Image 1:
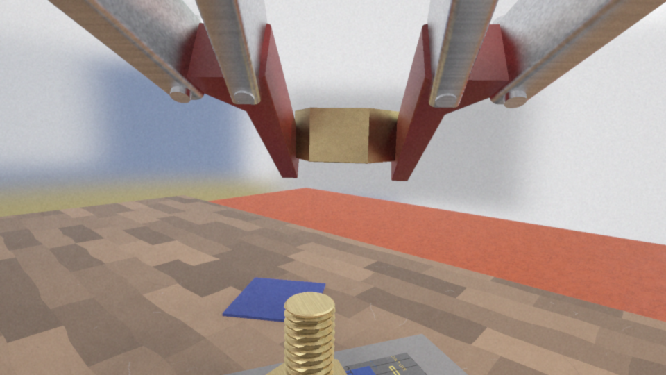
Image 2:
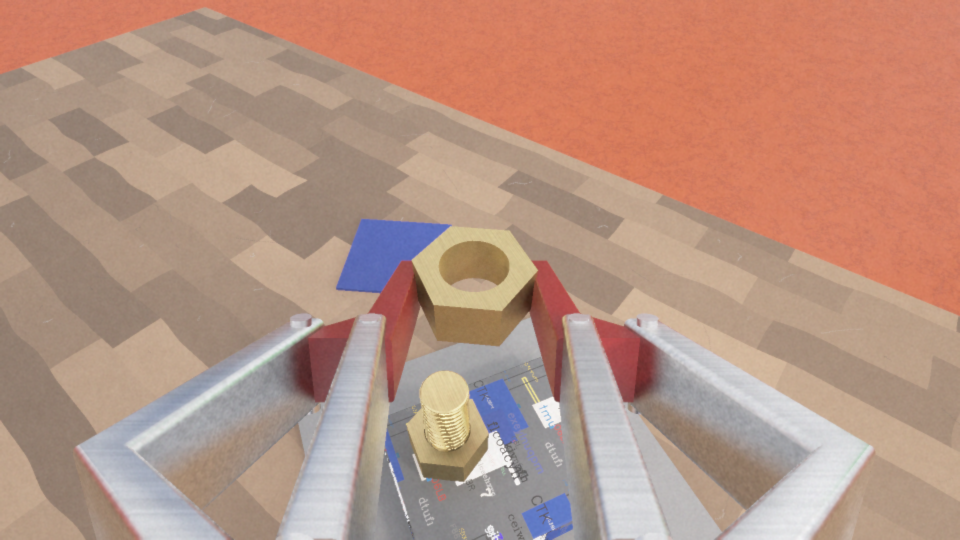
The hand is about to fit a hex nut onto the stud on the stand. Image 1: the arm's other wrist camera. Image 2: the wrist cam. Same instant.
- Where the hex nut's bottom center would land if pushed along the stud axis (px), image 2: [474, 391]
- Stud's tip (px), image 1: [310, 302]
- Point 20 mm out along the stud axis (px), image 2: [441, 362]
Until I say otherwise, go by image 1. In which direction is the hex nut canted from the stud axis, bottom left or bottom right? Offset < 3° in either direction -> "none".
none
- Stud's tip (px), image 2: [444, 390]
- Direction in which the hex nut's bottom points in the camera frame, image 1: [-0.02, 0.99, 0.15]
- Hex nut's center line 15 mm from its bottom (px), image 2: [474, 269]
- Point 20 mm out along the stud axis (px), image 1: [310, 252]
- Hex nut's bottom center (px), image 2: [474, 302]
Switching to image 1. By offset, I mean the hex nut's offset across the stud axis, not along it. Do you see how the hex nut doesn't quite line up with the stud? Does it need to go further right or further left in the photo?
It needs to go further left.
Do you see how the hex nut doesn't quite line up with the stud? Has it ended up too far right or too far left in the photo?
It's ended up too far right.
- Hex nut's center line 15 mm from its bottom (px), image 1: [345, 116]
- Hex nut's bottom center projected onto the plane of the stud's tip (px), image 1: [340, 304]
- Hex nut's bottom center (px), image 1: [344, 159]
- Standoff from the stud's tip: 55 mm
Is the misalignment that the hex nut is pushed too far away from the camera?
No
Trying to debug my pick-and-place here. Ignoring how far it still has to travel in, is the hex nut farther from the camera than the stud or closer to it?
Closer
